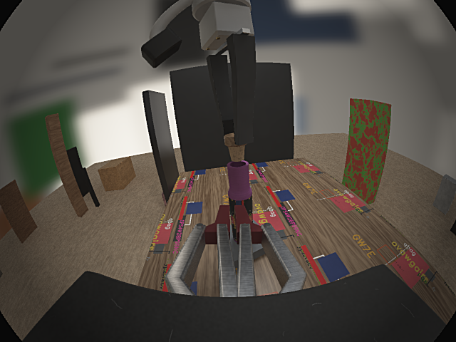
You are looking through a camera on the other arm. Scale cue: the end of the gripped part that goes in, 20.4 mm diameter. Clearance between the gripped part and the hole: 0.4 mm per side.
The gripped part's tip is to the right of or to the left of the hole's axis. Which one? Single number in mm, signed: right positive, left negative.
0.3
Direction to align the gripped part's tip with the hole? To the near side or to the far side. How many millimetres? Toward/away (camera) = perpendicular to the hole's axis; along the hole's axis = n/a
Can't tell exactly from this view: somewhere between 7.0 mm to the near side and 9.0 mm to the far side. A closer look or another angle would help.
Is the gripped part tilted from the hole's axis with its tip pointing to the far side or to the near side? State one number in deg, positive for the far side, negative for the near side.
0
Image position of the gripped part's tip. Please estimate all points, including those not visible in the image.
(237, 159)
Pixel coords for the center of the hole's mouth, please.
(237, 163)
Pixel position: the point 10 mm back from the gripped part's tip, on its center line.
(236, 152)
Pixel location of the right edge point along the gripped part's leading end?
(243, 159)
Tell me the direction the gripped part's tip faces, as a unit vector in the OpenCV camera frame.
[0.10, 0.92, 0.38]
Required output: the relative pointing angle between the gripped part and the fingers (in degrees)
1 deg
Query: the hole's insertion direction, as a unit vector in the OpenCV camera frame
[0.10, 0.92, 0.38]
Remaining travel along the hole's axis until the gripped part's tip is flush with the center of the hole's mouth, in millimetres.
6.1 mm
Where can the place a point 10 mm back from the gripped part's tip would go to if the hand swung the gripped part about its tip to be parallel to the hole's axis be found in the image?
(236, 152)
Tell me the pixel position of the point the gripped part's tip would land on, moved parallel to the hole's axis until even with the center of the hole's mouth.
(237, 163)
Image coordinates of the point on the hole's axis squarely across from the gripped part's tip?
(237, 159)
